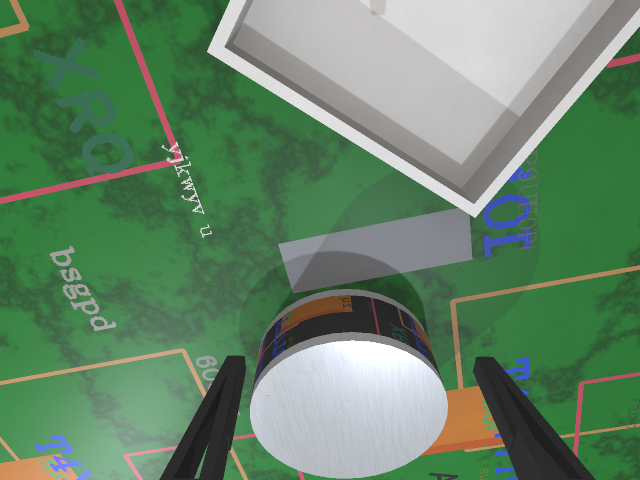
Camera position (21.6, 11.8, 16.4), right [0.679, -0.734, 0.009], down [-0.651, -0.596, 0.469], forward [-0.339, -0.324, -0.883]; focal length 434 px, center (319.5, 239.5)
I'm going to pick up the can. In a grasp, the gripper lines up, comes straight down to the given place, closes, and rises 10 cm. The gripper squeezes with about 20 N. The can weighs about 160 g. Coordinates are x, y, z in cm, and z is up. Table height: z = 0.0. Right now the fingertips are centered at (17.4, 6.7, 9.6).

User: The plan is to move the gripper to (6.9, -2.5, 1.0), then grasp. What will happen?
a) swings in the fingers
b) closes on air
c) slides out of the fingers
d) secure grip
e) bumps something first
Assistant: b

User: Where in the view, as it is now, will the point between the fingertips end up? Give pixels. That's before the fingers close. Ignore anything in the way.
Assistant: (327, 443)

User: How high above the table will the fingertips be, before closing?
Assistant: 1.0 cm
